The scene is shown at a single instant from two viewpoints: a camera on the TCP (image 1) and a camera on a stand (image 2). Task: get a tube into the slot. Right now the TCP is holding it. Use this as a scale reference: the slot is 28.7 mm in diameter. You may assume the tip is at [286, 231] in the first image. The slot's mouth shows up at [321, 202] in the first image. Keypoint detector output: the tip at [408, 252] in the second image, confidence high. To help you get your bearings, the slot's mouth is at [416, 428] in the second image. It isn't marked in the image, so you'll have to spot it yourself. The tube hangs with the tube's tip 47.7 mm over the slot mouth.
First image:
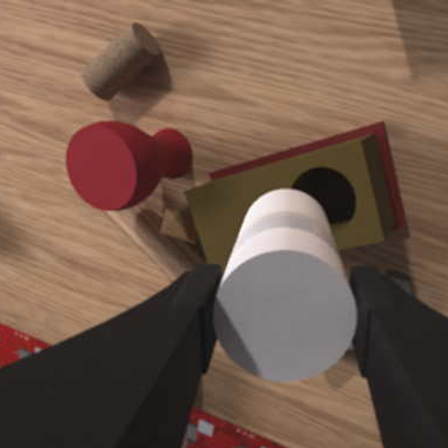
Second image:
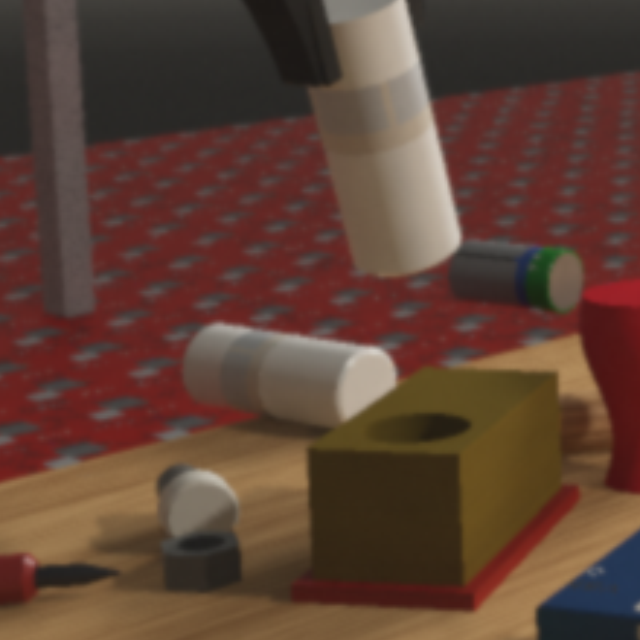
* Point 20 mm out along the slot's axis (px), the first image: [308, 212]
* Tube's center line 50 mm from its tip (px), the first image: [285, 282]
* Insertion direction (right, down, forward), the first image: [0.34, -0.34, 0.87]
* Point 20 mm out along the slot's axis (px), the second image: [413, 354]
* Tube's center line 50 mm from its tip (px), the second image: [364, 79]
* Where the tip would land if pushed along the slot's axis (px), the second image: [415, 428]
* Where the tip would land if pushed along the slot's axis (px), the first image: [322, 202]

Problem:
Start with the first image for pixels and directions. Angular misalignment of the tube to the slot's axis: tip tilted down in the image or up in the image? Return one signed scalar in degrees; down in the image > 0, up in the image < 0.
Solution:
2

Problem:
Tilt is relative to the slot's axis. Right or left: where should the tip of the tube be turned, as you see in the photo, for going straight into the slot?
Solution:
right

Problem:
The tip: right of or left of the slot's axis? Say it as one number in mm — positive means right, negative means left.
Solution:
0.3
